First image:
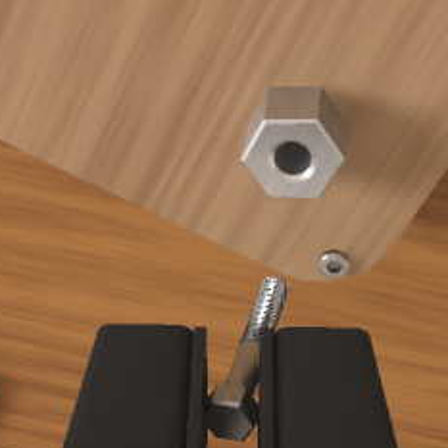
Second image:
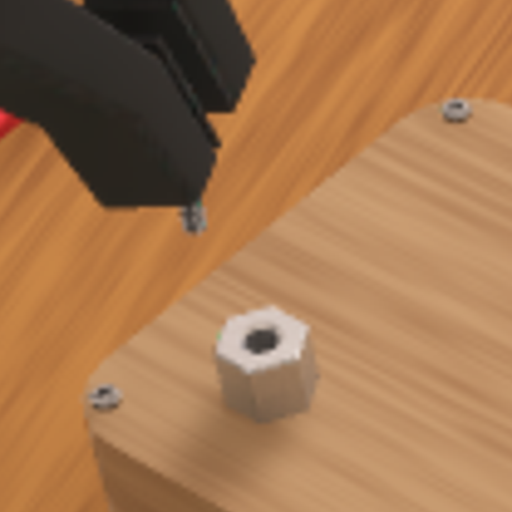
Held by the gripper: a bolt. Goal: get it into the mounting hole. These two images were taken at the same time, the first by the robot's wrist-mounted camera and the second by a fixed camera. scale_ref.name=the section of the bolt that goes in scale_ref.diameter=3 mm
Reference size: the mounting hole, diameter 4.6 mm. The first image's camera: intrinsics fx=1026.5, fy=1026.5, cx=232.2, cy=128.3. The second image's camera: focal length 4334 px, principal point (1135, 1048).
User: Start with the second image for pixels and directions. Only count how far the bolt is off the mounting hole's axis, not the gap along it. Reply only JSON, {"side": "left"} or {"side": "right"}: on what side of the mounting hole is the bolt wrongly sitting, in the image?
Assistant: {"side": "left"}

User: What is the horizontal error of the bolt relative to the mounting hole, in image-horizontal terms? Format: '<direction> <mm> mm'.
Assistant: left 4.9 mm

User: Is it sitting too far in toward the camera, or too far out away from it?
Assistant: Too far out away from it

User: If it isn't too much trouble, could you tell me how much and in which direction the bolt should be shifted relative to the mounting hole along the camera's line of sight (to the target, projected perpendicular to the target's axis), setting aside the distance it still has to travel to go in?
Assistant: 2.7 mm toward the camera
